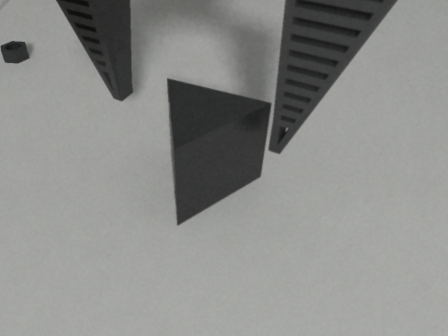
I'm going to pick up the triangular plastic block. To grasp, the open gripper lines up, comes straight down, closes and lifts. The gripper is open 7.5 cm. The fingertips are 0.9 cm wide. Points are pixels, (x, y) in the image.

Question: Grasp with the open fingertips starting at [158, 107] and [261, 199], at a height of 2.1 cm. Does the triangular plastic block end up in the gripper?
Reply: Yes.
